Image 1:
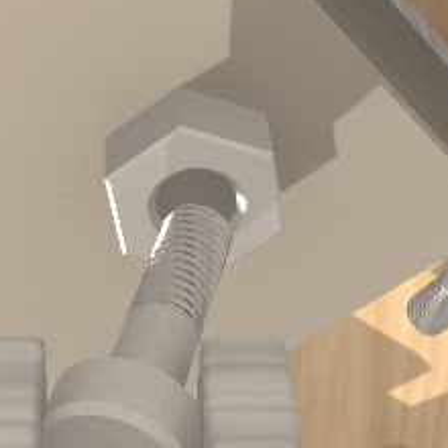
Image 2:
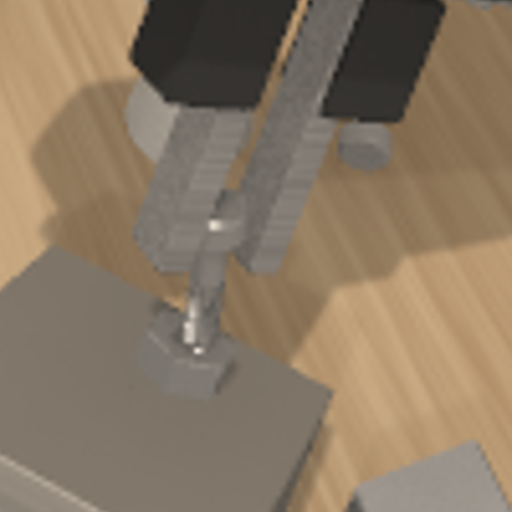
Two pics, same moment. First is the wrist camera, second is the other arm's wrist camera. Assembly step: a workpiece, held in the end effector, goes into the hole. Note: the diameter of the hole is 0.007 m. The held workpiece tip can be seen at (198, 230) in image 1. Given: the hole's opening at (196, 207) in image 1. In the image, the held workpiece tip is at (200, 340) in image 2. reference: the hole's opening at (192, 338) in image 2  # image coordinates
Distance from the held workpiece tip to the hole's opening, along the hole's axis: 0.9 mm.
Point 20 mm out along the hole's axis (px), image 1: (211, 389)
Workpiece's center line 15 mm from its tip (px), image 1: (152, 356)
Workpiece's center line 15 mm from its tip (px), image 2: (209, 262)
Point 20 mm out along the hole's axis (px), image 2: (234, 231)
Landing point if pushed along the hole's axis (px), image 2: (198, 344)
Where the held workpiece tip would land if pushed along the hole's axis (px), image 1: (198, 223)

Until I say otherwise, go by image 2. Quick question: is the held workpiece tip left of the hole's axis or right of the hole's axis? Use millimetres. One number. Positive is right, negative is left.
1

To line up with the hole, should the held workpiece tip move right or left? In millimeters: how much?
1 mm left

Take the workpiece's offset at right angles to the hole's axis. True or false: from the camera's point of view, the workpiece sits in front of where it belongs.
True

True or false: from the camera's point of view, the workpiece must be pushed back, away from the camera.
True

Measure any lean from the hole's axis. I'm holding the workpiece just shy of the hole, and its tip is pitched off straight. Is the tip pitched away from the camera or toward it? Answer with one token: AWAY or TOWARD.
AWAY

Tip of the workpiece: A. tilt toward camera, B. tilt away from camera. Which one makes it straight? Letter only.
A

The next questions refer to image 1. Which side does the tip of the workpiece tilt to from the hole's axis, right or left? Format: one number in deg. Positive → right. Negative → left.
16
